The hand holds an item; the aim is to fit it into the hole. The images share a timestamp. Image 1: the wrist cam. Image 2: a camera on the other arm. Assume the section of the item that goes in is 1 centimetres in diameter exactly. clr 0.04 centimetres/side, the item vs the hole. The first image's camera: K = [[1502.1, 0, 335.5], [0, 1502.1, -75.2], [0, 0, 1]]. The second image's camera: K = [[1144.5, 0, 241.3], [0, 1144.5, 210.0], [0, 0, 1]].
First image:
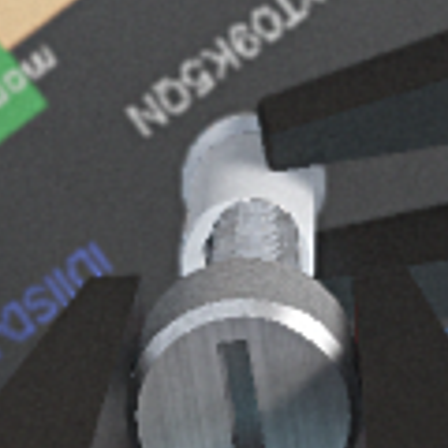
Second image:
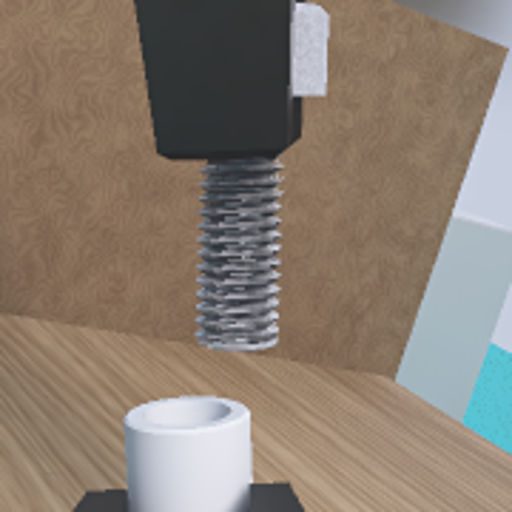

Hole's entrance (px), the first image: (246, 263)
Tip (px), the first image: (255, 241)
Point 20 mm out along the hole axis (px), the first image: (239, 351)
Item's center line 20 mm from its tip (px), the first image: (250, 319)
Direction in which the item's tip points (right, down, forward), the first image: [-0.03, -0.15, 0.99]
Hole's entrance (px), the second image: (186, 412)
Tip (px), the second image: (236, 342)
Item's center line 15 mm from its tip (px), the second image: (239, 215)
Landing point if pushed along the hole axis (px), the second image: (240, 415)
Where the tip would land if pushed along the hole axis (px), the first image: (258, 207)
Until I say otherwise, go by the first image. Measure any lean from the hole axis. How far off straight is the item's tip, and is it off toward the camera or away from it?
4°, away from the camera
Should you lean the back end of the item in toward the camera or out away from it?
away
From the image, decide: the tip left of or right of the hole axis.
Right
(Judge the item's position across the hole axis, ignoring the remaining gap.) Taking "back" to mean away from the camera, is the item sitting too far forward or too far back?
too far forward
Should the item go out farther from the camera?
Yes
